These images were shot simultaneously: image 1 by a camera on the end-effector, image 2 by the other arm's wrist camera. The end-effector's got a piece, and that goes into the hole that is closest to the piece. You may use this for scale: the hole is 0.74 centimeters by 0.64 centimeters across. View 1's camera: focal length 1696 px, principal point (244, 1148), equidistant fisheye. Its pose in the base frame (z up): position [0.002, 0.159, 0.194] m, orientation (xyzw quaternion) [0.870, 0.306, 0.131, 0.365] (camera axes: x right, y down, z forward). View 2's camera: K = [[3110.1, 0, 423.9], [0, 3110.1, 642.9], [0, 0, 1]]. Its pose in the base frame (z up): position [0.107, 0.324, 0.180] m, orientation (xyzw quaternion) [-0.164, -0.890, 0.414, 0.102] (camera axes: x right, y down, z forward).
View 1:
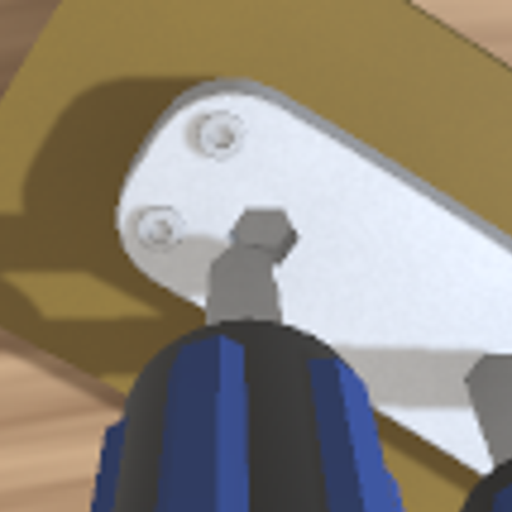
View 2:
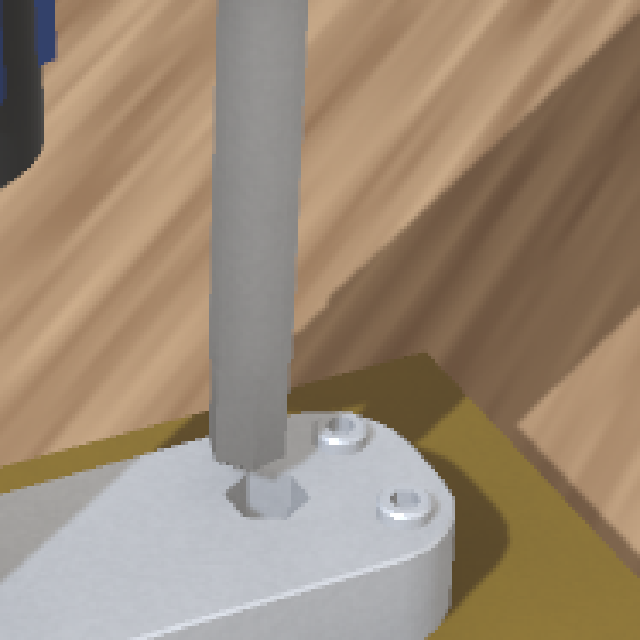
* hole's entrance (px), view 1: (263, 236)
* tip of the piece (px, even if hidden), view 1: (242, 272)
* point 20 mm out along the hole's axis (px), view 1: (266, 290)
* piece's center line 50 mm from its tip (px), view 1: (247, 436)
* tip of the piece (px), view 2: (246, 450)
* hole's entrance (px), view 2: (267, 495)
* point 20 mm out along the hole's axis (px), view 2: (270, 298)
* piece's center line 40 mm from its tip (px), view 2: (261, 36)
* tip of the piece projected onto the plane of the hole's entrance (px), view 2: (246, 470)
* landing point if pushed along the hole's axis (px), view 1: (242, 267)
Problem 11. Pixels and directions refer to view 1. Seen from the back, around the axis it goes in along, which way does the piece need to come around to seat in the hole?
Counterclockwise
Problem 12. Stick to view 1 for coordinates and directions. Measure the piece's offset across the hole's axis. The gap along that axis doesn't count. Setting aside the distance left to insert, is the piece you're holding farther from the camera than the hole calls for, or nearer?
Farther
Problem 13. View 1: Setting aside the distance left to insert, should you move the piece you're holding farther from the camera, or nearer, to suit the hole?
Nearer
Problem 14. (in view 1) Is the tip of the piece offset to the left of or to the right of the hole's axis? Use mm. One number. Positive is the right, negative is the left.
-2
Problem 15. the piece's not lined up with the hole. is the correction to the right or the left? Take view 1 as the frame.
to the right
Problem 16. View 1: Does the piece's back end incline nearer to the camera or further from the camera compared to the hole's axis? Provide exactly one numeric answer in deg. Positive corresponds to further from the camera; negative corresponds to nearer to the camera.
-1
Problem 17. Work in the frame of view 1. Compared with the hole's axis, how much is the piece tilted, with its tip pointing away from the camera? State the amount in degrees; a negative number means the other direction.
1
